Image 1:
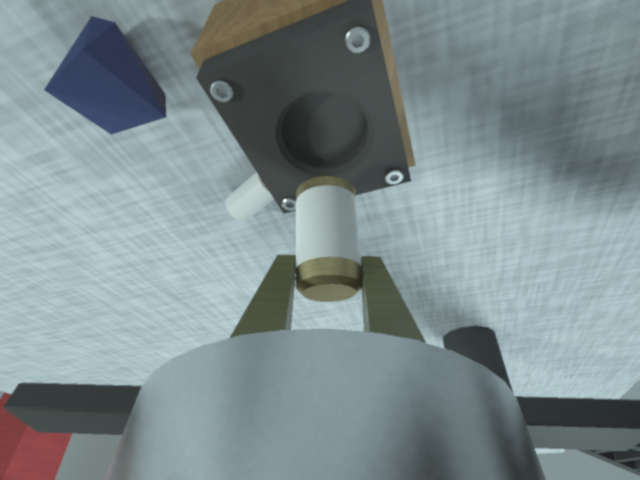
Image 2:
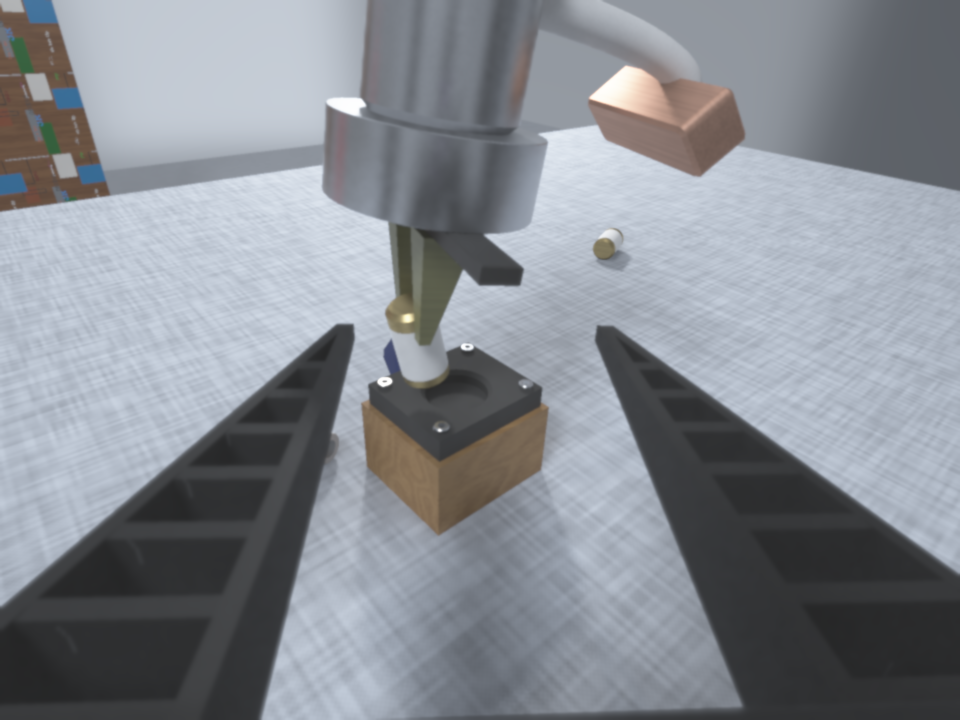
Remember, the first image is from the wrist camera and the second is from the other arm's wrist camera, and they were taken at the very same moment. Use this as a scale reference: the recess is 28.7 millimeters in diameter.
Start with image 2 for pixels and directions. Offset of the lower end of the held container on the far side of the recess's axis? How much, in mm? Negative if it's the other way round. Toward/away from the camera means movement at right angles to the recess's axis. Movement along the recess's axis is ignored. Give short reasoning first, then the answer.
Image 2: leading end at (427, 376), recess at (456, 388)
Image 1: leading end at (325, 189), recess at (324, 137)
Let g be the gap along the axis, d the offset away from image 2's camera, and s the offset to the right in image 2
s ≈ -12.9 mm
In image 2 it looks 5.2 mm out along the axis: 0.82 g + 0.57 d + 0.02 s = 5.2
In image 1 it looks 0.2 mm across the axis (right is positive): -0.94 d + 0.33 s = 0.2
Solving: g = 10.0 mm, d = -4.7 mm
=> -4.7
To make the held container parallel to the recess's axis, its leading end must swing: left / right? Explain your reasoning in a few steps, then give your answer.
Leading end at (427, 376)
30 mm back along its center line: (412, 319)
If it were straight, that would be at (426, 314)
The difference has a component of 13.7 px left
At about 2.49 px/mm, that's 13.7 / 2.49 = 5.5 mm
Its tail end leans asin(5.5 / 30) = 11° that way, so its leading end points right
=> left
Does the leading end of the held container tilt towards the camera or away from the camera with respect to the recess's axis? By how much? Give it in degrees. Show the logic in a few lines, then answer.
Leading end at (427, 376)
30 mm back along its center line: (412, 319)
If it were straight, that would be at (426, 314)
The difference has a component of 3.2 px towards the camera
At about 1.17 px/mm, that's 3.2 / 1.17 = 2.7 mm
Its tail end leans asin(2.7 / 30) = 5° that way, so its leading end points away from the camera
=> away, 5 degrees
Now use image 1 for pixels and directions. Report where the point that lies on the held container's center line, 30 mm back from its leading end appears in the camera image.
(328, 270)
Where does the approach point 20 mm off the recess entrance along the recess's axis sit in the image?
(325, 178)
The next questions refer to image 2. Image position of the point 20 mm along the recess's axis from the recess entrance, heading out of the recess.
(457, 350)
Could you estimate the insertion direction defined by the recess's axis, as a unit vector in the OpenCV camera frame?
[-0.04, 0.85, 0.53]
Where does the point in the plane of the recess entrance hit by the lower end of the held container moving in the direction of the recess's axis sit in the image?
(427, 395)
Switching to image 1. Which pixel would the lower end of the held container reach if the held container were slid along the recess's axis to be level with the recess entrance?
(325, 170)
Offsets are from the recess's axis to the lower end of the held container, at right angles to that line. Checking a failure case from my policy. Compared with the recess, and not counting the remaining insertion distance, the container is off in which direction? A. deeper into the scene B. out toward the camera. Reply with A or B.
A
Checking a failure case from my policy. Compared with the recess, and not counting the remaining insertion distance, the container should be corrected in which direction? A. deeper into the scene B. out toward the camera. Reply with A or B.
B
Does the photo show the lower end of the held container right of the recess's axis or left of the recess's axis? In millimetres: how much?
right, 0.2 mm
